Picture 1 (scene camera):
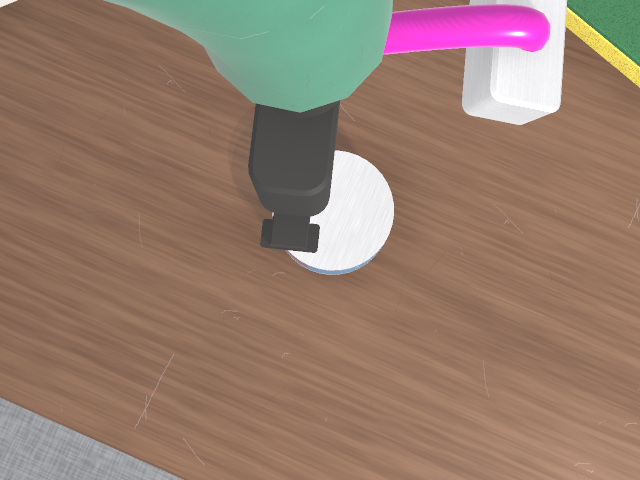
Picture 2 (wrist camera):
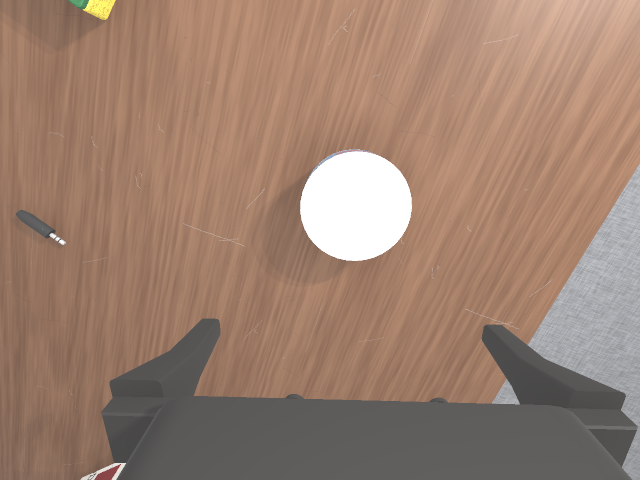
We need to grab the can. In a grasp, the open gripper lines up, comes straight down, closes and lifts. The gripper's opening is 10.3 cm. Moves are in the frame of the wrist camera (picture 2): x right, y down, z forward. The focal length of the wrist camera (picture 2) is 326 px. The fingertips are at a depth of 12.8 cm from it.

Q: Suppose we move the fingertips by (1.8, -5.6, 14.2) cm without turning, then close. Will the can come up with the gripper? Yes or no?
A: Yes

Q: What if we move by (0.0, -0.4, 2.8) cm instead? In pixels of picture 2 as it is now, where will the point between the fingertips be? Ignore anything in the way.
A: (344, 304)

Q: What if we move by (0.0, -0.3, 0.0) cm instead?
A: (350, 321)
